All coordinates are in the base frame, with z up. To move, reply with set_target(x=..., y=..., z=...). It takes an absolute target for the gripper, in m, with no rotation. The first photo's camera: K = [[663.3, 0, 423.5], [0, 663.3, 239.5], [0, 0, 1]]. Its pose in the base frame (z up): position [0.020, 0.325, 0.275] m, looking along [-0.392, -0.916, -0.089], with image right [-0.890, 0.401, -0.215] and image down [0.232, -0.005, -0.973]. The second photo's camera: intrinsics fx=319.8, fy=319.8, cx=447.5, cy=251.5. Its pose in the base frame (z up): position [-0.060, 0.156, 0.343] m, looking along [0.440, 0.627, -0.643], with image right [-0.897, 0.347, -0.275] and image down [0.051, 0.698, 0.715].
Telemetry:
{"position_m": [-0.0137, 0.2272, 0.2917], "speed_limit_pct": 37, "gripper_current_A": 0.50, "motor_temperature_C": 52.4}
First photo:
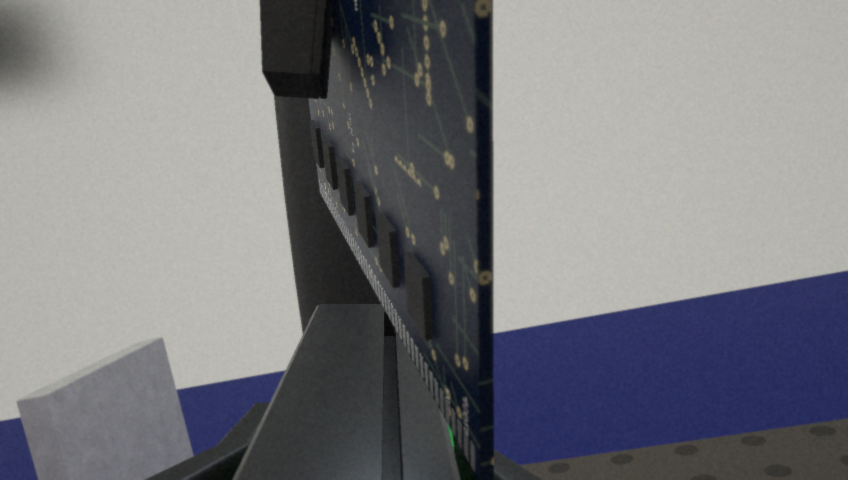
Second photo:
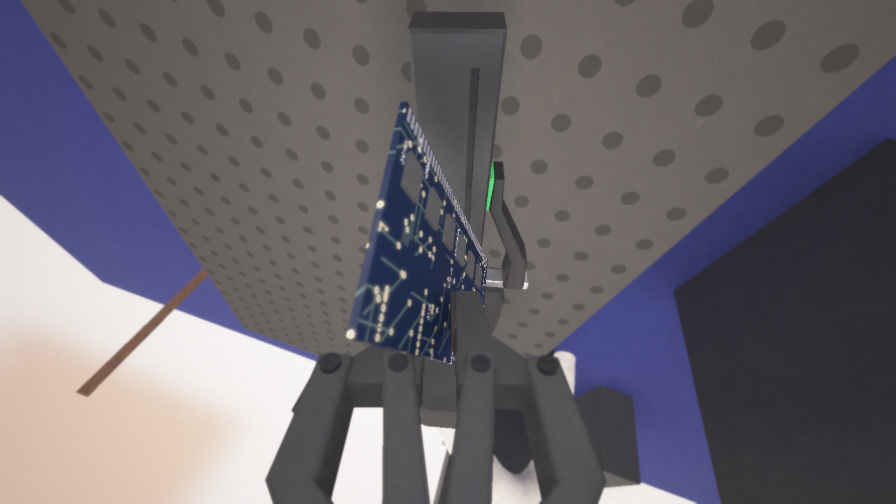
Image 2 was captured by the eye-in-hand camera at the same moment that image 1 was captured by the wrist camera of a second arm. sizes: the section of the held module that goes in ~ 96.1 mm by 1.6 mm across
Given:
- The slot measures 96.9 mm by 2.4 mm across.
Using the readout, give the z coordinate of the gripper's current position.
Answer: 0.2917
